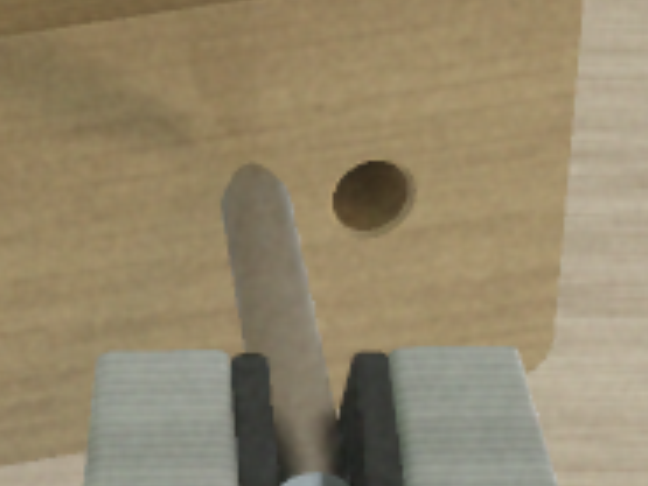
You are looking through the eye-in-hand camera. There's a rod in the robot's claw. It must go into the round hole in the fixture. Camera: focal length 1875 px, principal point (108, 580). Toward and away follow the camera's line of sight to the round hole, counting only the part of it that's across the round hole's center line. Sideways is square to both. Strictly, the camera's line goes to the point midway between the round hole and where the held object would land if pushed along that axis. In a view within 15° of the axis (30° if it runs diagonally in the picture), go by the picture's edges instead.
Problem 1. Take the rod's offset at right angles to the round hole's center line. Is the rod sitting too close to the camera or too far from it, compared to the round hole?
Too close
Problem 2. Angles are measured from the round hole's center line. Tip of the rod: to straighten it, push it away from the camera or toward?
Away
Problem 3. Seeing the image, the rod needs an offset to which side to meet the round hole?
The right
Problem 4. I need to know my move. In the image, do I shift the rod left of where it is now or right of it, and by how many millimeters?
Right of it, 6.5 mm
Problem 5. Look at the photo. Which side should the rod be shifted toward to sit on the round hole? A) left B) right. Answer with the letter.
B
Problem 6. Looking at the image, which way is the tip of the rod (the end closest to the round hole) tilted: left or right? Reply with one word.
right
